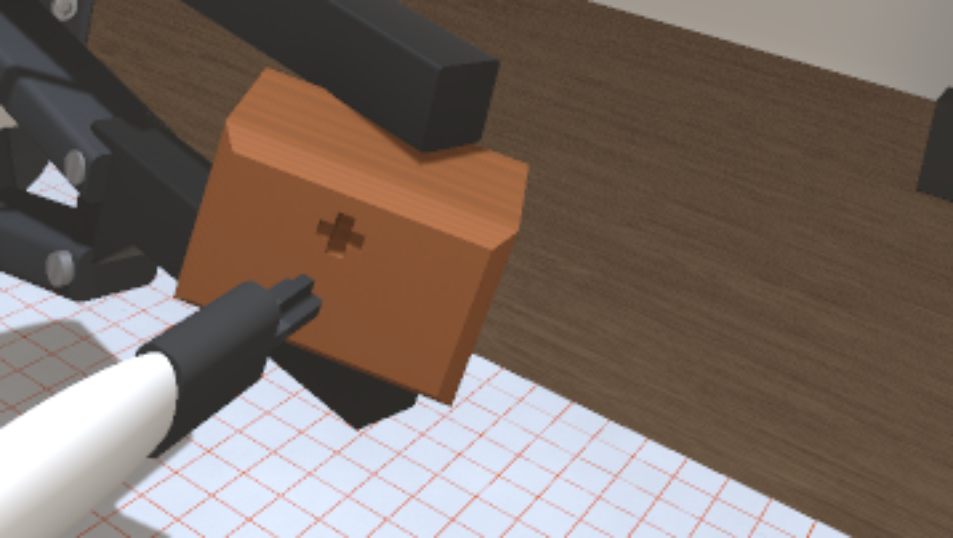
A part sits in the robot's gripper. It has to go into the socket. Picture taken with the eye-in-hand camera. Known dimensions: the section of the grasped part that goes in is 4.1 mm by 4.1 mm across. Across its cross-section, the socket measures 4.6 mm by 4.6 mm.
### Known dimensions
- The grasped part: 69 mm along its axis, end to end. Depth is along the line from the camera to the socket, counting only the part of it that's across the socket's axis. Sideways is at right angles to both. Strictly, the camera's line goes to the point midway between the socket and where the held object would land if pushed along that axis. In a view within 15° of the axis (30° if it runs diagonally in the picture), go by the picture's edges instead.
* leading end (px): (304, 294)
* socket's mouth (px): (340, 235)
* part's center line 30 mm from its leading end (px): (43, 474)
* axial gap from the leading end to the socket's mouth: 12.0 mm
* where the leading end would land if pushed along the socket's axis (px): (336, 225)
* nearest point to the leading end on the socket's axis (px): (309, 305)
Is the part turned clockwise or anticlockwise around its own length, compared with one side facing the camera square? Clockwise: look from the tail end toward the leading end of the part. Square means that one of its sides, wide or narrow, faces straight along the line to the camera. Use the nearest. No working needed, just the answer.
anticlockwise
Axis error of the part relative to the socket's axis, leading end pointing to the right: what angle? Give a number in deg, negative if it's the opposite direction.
21
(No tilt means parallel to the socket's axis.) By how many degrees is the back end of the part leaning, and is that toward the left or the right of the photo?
21°, toward the left.
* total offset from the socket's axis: 1.1 mm
